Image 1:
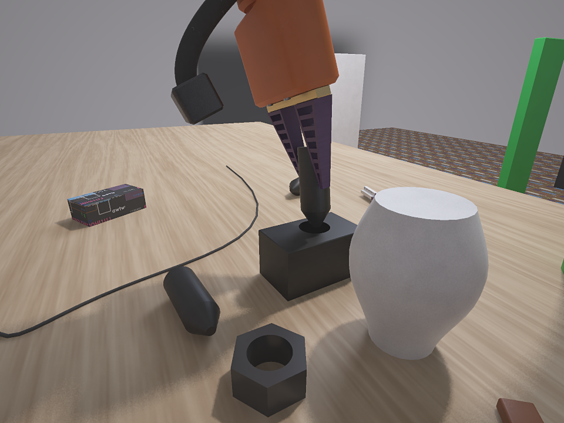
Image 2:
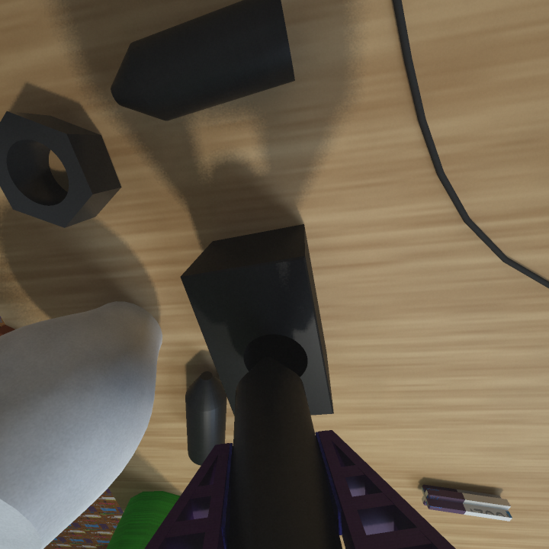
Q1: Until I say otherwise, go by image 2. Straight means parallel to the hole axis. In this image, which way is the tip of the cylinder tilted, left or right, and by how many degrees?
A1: Left, 10 degrees
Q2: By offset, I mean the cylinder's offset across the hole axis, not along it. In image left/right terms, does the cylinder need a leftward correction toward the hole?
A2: No
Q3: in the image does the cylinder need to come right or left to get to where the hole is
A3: right
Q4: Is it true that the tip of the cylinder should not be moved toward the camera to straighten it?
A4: No
